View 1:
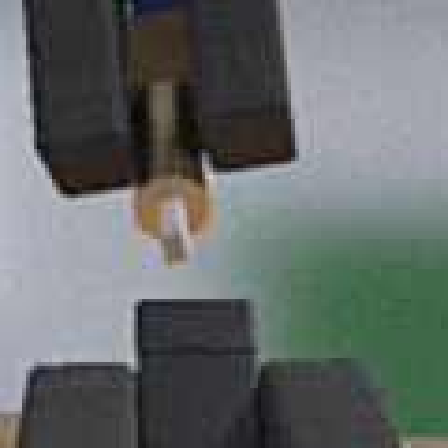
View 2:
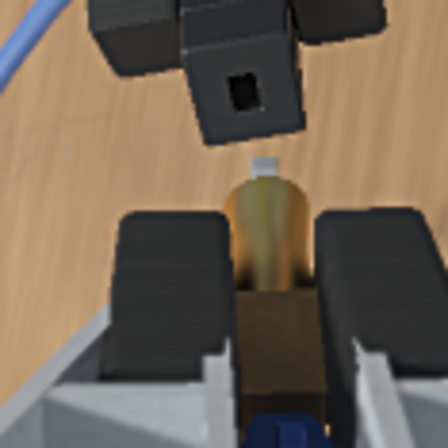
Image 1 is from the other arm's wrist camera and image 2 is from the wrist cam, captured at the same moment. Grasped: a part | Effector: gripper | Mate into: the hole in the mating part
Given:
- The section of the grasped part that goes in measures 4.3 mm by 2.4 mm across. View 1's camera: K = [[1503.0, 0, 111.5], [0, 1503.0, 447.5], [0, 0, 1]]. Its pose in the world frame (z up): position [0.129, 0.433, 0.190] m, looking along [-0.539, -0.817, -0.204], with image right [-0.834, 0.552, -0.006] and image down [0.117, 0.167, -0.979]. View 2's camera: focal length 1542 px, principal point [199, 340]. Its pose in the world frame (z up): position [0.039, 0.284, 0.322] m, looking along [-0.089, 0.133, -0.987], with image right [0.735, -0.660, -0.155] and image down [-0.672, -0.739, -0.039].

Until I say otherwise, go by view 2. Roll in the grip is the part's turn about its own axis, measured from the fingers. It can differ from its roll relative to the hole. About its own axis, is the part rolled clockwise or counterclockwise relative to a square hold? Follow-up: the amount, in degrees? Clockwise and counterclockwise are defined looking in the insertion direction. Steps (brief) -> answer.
Across its tip, its midline runs from [250, 173] to [276, 173]
Square in the fingers, that would run from [250, 173] to [276, 173]
So it's rolled about 0°
Final answer: 0 deg

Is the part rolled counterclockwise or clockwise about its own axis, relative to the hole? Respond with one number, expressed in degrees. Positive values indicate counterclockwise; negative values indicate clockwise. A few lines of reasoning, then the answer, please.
Across its tip, its midline runs from [250, 173] to [276, 173]
Matched to the hole, that would run from [250, 175] to [276, 171]
So it's rolled about 11° clockwise
Final answer: -11

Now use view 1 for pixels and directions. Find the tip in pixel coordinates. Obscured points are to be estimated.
[173, 248]

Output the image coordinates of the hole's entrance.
[192, 341]

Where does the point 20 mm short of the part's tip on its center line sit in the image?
[167, 117]

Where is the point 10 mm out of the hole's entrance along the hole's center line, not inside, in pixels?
[188, 265]

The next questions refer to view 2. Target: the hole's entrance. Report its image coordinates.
[244, 93]

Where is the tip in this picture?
[263, 173]

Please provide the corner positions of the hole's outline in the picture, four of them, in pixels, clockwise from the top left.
[227, 78], [254, 73], [261, 109], [235, 113]

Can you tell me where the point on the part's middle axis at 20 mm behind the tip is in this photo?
[274, 326]

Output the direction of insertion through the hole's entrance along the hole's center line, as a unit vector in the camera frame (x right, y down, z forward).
[-0.01, -0.73, 0.69]

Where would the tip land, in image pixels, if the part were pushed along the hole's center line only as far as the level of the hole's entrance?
[258, 92]

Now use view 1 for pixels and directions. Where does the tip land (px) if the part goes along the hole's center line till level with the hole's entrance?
[177, 342]
